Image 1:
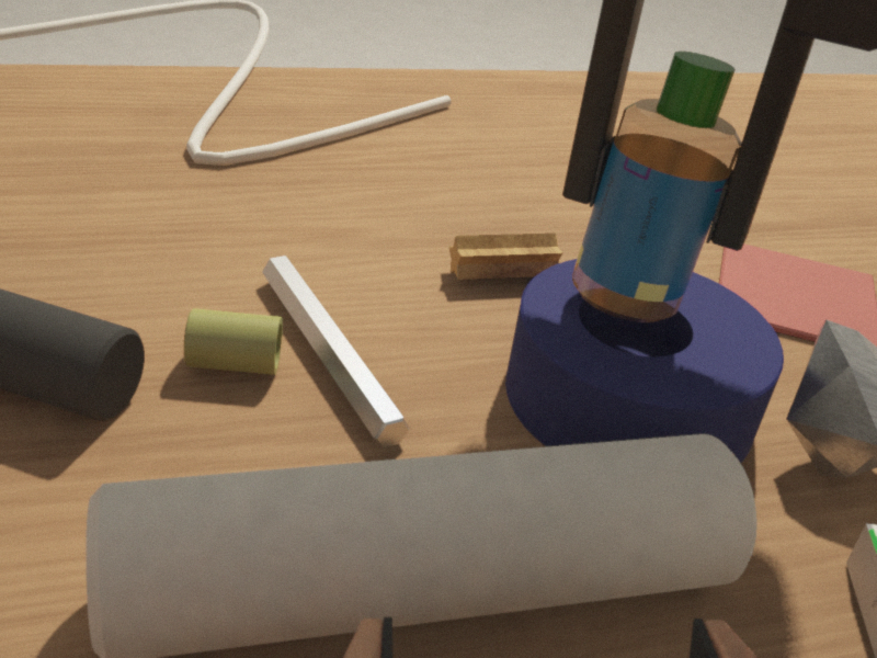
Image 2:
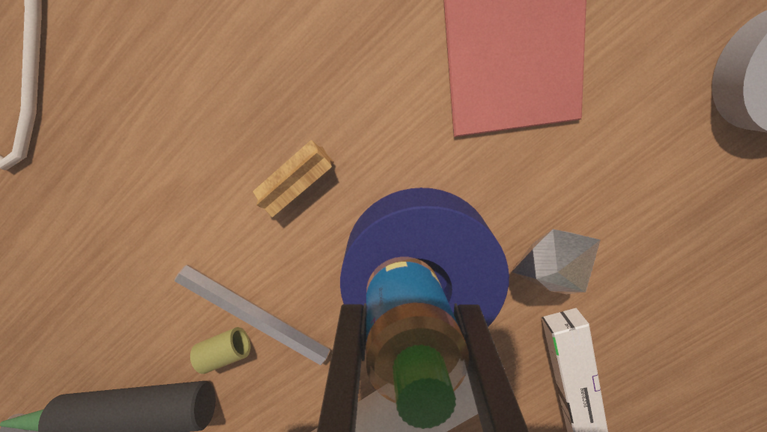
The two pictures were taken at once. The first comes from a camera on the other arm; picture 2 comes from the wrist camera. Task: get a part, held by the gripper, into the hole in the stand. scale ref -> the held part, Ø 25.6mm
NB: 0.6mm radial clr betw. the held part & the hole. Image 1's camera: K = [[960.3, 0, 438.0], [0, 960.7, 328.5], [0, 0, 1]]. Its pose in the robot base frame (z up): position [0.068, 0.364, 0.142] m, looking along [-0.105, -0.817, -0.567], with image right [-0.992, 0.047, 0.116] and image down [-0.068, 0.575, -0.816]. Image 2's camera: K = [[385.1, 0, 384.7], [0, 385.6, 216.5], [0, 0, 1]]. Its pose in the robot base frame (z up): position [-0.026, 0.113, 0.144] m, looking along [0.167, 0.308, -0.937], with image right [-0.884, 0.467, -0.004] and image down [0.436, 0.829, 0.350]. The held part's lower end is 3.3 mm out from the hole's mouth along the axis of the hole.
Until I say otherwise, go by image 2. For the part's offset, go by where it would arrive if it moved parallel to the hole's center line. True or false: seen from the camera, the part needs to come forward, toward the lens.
False
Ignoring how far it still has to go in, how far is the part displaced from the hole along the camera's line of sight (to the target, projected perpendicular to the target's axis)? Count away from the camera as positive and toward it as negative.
-3.5 mm
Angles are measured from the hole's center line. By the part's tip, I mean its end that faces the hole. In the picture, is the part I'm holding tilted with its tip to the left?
Yes
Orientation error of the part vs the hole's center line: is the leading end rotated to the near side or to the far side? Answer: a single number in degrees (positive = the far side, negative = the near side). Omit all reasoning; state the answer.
6
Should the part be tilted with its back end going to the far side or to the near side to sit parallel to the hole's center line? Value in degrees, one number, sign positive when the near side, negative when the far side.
-6
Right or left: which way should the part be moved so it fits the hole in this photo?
right
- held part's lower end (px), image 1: (622, 297)
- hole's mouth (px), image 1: (635, 322)
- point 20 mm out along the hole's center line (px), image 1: (657, 247)
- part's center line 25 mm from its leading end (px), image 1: (656, 200)
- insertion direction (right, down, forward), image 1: [-0.12, 0.82, 0.57]
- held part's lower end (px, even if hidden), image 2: (402, 288)
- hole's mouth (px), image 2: (415, 291)
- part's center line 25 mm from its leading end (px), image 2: (410, 326)
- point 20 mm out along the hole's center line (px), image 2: (419, 325)
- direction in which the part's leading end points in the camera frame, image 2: [-0.04, -0.25, 0.97]
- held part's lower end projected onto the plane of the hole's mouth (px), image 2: (402, 284)
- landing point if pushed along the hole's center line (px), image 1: (619, 309)
